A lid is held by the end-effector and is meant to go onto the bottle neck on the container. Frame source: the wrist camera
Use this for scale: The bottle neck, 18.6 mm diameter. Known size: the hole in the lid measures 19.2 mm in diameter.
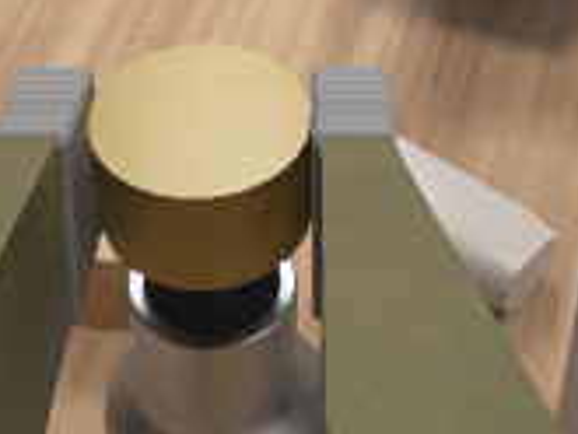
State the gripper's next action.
It's lined up and straight, so guide it straight on.
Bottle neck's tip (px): (212, 280)
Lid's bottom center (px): (207, 211)
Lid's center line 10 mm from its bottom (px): (201, 143)
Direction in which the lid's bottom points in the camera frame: [0.01, 0.69, 0.72]
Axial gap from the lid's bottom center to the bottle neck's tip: 11.1 mm
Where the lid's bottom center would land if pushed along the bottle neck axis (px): (212, 281)
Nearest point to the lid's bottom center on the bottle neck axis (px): (207, 211)
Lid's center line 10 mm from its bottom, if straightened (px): (202, 143)
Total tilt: 0°
